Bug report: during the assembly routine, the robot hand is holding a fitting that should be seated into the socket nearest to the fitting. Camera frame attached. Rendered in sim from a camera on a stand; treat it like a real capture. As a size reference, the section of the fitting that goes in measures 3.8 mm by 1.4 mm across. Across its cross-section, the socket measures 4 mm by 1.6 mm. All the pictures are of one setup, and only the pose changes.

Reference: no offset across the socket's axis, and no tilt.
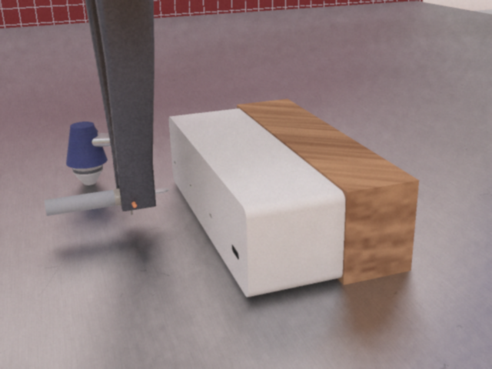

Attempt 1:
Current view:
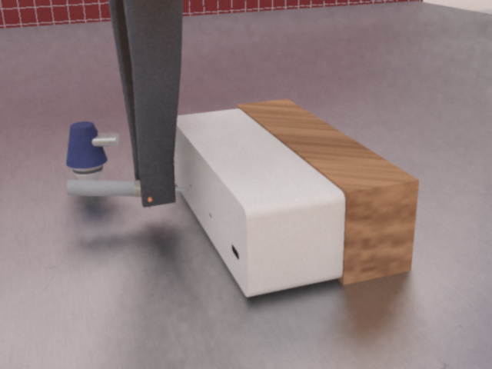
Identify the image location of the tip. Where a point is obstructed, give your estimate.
[189, 189]
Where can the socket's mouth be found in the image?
[190, 186]

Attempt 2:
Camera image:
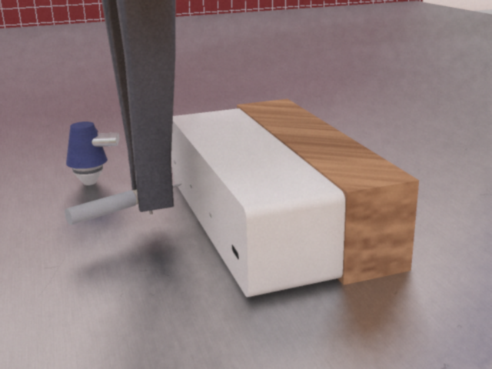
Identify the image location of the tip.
[180, 184]
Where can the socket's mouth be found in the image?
[190, 186]

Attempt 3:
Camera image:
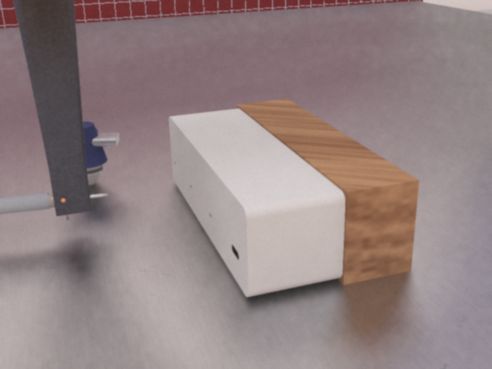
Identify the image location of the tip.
[107, 194]
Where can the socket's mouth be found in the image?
[190, 186]

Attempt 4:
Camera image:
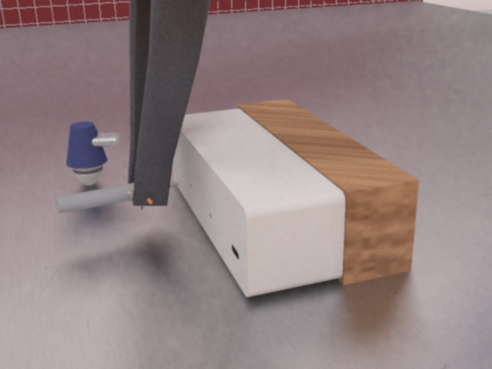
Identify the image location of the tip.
[178, 183]
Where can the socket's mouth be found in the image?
[190, 186]

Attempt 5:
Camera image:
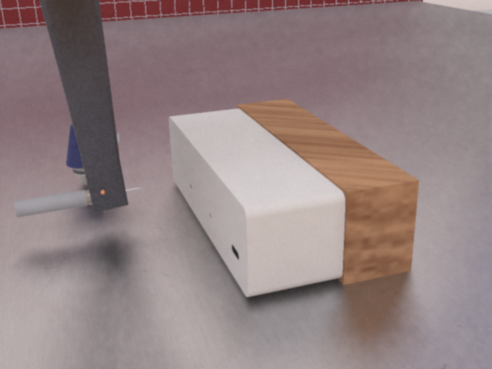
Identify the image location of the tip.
[142, 188]
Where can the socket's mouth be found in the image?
[190, 186]

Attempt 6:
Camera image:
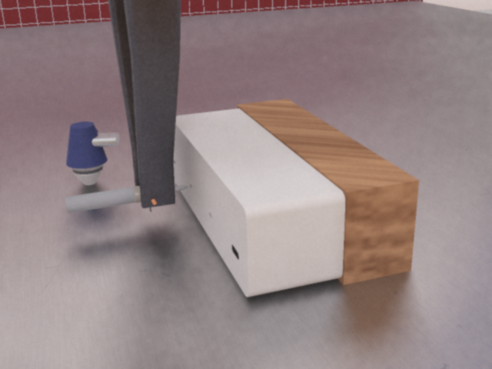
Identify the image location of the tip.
[187, 186]
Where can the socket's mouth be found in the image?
[190, 186]

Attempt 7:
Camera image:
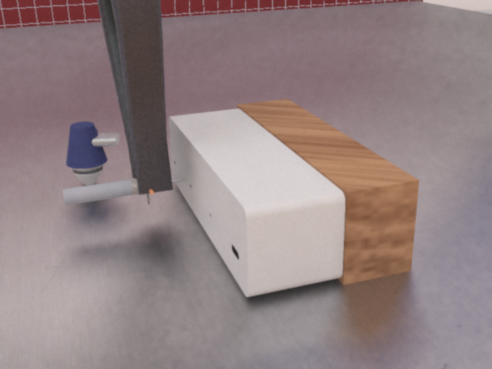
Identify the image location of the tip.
[185, 178]
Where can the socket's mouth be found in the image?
[190, 186]
